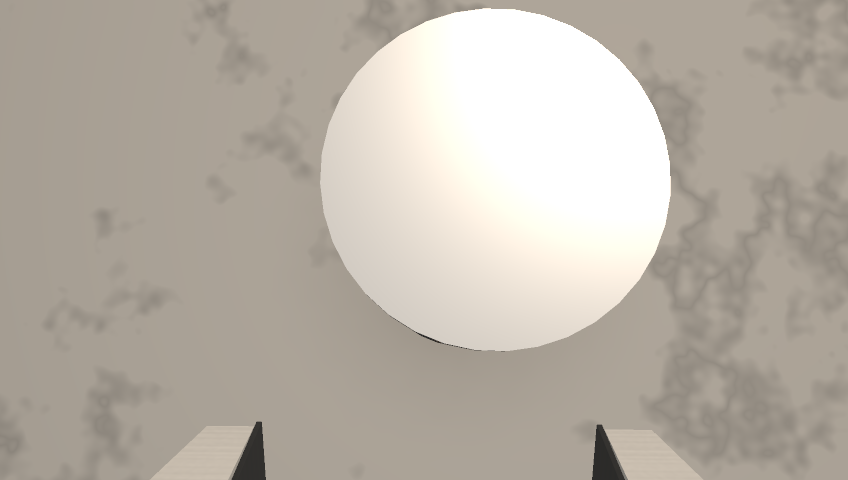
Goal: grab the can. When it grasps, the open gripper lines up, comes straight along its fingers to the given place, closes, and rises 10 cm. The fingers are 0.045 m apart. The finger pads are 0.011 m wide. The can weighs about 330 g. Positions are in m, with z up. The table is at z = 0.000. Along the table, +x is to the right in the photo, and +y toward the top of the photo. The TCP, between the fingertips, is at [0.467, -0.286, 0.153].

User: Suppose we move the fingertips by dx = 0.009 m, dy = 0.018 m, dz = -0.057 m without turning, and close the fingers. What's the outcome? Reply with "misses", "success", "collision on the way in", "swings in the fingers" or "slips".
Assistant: collision on the way in

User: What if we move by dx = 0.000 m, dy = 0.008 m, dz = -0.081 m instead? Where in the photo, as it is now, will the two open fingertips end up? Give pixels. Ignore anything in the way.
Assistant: [338, 372] and [519, 373]
